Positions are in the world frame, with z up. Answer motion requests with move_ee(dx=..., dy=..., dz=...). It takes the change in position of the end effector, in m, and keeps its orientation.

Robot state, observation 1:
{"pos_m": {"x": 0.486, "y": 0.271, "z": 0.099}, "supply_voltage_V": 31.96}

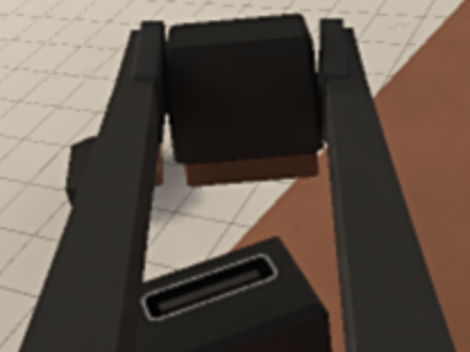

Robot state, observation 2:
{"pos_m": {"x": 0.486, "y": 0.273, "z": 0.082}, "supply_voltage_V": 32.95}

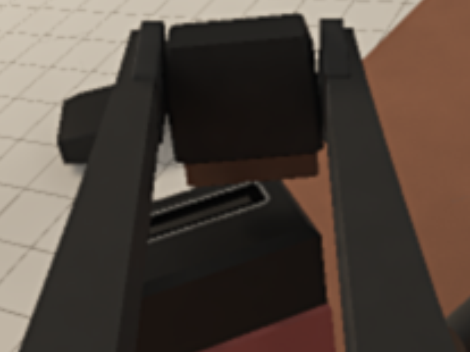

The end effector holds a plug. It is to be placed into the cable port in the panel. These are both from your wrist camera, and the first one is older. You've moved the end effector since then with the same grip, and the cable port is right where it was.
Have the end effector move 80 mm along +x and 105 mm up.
move_ee(dx=0.080, dy=0.000, dz=0.105)
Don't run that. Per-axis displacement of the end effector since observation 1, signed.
{"x": 0.000, "y": 0.002, "z": -0.017}
